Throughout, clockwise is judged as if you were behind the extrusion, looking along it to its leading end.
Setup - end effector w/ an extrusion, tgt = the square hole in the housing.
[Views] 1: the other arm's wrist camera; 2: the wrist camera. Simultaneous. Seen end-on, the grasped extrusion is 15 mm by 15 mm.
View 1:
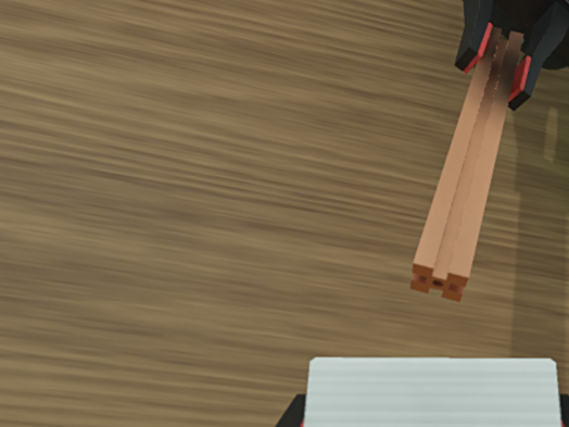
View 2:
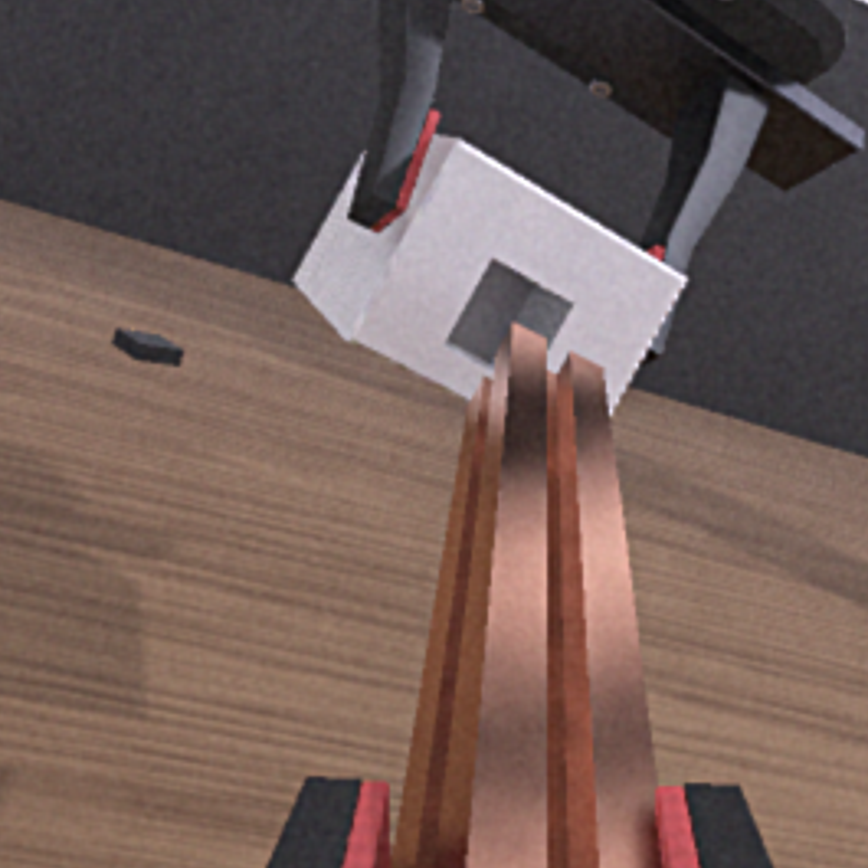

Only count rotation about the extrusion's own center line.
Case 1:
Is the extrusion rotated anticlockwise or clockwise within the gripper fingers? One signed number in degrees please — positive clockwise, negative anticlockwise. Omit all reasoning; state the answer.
27
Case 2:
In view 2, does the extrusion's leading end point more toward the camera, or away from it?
Away
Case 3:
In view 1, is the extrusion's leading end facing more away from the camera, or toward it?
Toward
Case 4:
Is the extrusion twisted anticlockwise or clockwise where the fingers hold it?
Clockwise
